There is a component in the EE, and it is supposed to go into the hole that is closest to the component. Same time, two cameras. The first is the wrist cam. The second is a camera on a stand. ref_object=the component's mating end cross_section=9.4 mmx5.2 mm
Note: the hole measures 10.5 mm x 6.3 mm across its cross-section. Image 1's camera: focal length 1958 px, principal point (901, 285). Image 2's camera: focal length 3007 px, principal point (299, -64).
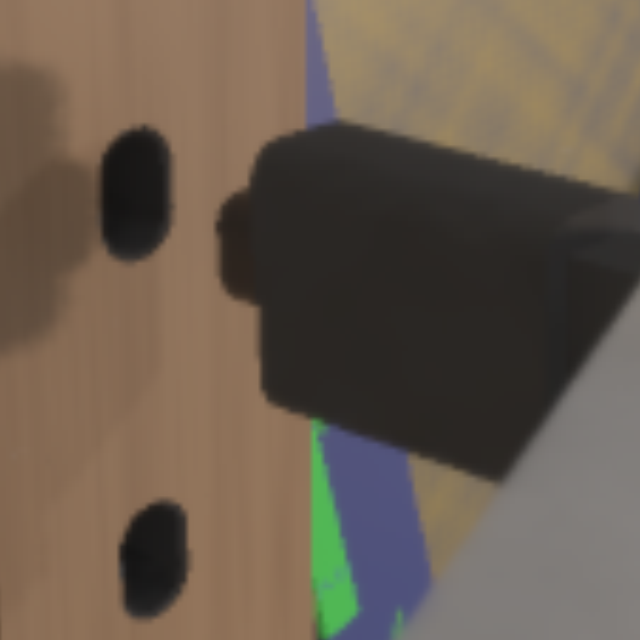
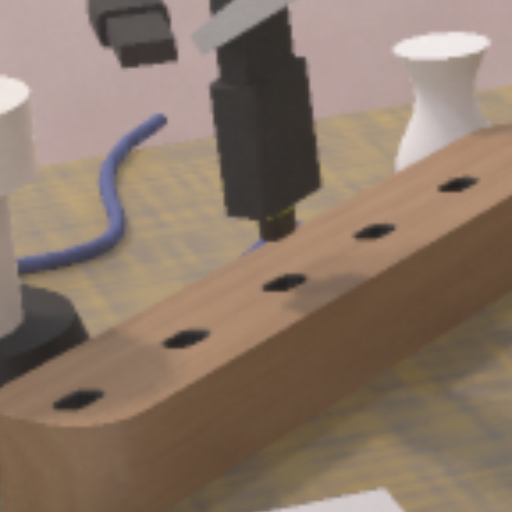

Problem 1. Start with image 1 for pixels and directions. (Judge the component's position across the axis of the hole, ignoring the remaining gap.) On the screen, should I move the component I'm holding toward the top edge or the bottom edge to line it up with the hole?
top
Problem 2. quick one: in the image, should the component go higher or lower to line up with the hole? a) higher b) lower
a
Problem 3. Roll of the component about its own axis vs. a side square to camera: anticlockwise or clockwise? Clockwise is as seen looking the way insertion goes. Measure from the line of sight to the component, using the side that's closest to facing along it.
anticlockwise
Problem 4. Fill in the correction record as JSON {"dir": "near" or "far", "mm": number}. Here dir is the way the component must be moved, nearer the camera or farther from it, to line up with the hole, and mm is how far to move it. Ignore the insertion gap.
{"dir": "near", "mm": 2.6}
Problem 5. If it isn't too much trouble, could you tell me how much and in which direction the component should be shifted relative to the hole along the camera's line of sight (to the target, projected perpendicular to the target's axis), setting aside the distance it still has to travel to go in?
2.6 mm toward the camera
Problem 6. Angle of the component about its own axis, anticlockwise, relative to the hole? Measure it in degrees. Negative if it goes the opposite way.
-0.6
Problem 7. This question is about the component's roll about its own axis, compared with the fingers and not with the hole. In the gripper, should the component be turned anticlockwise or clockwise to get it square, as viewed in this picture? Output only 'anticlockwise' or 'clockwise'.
anticlockwise
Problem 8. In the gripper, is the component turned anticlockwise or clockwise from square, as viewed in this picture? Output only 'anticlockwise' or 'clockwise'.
clockwise
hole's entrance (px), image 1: (136, 194)
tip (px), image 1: (241, 243)
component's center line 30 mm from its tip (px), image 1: (537, 332)
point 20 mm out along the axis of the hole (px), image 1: (319, 260)
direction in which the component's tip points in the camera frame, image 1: [-0.87, -0.23, 0.44]
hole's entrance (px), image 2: (284, 282)
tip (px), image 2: (278, 234)
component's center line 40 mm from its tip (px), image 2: (255, 51)
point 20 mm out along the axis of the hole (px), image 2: (275, 190)
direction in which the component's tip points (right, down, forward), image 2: [0.12, 0.96, 0.26]
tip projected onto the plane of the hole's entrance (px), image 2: (283, 278)
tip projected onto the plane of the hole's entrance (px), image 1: (156, 212)
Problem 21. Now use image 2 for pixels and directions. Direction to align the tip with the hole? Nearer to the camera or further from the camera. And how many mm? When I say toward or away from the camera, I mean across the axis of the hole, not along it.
nearer, 2.7 mm
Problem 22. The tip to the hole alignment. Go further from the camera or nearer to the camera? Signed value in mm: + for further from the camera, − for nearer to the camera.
-2.7
